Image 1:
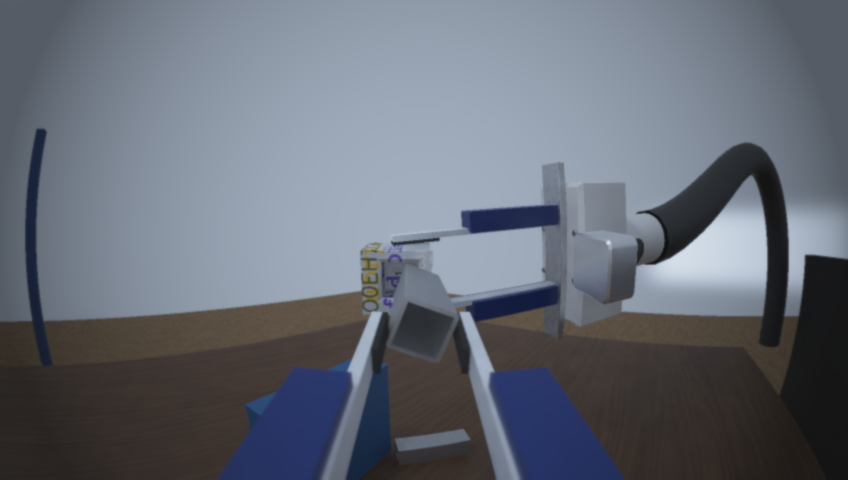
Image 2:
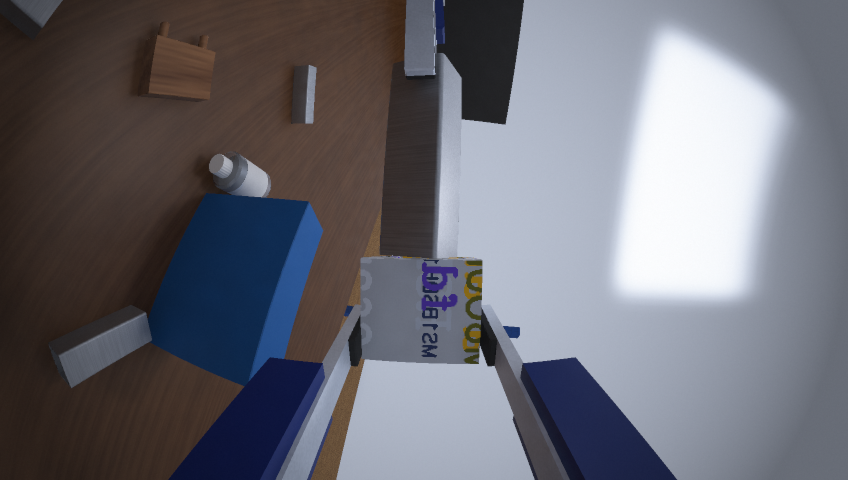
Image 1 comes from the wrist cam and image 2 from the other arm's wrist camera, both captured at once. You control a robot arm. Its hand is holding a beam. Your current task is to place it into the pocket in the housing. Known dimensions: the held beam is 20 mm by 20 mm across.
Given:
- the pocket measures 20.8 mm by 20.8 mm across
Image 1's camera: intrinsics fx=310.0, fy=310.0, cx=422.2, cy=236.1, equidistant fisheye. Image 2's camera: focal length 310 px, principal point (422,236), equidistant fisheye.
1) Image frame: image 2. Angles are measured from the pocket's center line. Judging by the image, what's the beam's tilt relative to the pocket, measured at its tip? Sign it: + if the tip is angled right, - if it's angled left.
-2°
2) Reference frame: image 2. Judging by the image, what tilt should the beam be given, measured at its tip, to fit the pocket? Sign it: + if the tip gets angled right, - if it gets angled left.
2°
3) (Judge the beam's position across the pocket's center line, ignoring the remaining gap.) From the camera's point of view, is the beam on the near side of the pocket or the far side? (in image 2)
The near side.
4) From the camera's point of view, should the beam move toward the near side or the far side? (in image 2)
Toward the far side.
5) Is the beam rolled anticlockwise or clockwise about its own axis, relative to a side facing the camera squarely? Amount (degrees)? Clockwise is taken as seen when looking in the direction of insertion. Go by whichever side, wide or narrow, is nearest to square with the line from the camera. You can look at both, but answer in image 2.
26° clockwise
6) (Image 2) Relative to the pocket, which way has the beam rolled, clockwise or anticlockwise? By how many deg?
21° clockwise
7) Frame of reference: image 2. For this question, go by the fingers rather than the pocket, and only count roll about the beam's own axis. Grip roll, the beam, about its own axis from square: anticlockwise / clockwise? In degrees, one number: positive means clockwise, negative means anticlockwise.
21
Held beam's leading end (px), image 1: (416,285)
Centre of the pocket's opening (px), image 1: (399,281)
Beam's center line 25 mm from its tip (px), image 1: (418,298)
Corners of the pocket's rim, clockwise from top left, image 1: (380,262), (418,262), (418,298), (381,298)
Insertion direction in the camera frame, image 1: [-0.02, -0.11, 0.99]
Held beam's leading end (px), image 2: (419,255)
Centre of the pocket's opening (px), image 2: (429,257)
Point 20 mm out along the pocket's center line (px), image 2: (430,202)
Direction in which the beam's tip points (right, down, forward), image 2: [-0.04, 1.00, -0.02]
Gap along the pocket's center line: 0.7 mm
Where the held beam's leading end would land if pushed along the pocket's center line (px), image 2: (419,257)
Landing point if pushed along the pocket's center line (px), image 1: (416,285)
